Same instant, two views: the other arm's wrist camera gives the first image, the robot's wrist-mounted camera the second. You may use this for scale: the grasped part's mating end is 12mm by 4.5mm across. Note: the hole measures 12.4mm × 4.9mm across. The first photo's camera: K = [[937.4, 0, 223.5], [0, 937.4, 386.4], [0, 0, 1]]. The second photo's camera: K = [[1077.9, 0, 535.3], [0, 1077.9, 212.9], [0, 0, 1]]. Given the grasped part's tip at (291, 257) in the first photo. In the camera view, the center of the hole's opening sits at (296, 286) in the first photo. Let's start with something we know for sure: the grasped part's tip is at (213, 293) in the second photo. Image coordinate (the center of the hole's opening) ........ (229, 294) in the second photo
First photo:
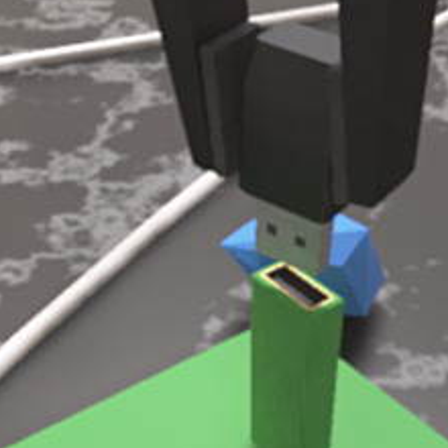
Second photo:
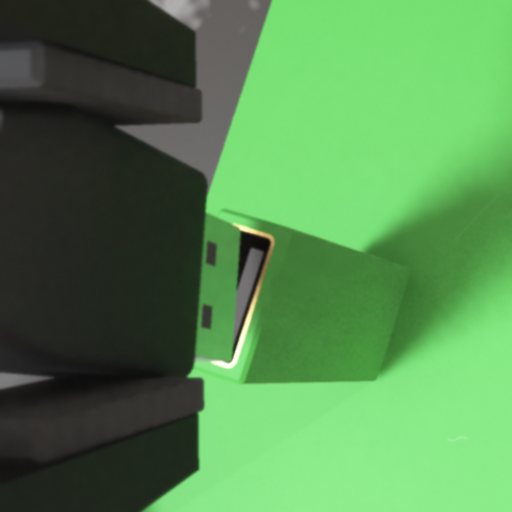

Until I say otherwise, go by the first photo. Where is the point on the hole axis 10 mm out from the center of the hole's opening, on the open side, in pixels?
(299, 235)
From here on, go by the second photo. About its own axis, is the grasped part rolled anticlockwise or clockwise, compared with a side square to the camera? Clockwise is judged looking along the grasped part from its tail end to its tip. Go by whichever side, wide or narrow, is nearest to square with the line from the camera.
Anticlockwise
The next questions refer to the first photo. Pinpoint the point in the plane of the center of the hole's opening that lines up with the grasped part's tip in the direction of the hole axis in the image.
(289, 289)
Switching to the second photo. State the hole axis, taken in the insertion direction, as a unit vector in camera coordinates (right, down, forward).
[0.17, 0.14, 0.97]
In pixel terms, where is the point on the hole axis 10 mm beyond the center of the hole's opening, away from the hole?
(177, 286)
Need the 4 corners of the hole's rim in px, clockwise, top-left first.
(227, 225), (272, 239), (232, 365), (186, 350)
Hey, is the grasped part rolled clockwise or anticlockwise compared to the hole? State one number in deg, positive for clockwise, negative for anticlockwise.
-17
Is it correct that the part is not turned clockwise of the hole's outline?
Yes
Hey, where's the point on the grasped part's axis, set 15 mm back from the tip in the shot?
(126, 268)
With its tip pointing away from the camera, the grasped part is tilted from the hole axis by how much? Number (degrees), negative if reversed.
1
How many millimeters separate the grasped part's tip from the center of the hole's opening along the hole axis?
6 mm
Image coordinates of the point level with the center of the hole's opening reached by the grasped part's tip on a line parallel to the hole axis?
(244, 298)
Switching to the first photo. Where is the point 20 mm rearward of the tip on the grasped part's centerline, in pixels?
(300, 148)
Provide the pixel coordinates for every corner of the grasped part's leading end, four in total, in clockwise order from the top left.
(253, 250), (268, 237), (330, 265), (315, 279)
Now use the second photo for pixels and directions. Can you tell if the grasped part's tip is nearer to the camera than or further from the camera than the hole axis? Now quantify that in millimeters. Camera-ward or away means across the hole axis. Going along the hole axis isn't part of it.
2 mm nearer
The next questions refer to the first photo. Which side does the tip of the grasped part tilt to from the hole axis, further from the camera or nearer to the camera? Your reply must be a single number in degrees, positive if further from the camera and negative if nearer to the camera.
3
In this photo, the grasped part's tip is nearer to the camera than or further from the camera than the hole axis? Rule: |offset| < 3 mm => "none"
none
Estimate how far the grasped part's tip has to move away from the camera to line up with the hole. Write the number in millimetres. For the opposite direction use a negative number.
1
